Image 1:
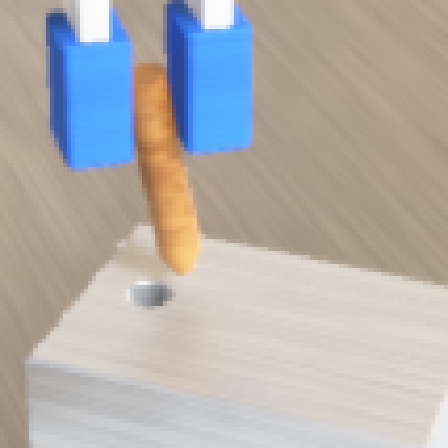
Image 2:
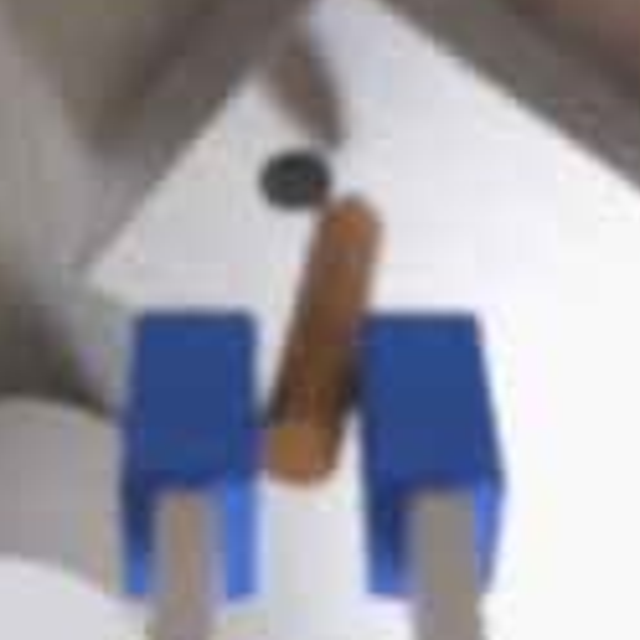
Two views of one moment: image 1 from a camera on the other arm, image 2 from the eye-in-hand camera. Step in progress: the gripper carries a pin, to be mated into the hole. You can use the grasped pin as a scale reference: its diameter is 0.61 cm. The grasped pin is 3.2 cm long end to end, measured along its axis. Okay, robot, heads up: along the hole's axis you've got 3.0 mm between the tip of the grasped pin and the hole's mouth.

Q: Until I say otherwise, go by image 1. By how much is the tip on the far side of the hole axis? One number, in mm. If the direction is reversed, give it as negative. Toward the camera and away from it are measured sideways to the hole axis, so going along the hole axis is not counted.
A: 1

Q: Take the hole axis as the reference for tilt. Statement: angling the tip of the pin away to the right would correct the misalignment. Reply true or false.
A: false

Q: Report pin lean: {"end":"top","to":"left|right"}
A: {"end":"top","to":"left"}

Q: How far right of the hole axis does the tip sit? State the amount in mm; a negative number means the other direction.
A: 5

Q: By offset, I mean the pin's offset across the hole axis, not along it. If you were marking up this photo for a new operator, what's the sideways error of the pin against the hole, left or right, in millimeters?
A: Right, 5 mm

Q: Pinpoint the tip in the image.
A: [183, 270]

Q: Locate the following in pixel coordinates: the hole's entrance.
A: [150, 293]

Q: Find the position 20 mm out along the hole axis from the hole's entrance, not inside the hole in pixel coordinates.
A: [147, 169]

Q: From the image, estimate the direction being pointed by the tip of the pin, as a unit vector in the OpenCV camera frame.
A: [0.12, 0.85, 0.51]

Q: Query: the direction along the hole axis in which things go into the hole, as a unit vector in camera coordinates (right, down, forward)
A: [-0.04, 0.88, 0.48]

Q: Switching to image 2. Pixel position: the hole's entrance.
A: [295, 182]

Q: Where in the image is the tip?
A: [354, 203]

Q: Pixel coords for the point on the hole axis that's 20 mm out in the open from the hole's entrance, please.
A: [299, 330]

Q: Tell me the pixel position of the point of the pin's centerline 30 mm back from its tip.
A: [301, 440]

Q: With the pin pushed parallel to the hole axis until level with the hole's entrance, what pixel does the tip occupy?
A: [353, 182]

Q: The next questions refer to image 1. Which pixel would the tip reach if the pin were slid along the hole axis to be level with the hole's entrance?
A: [183, 288]
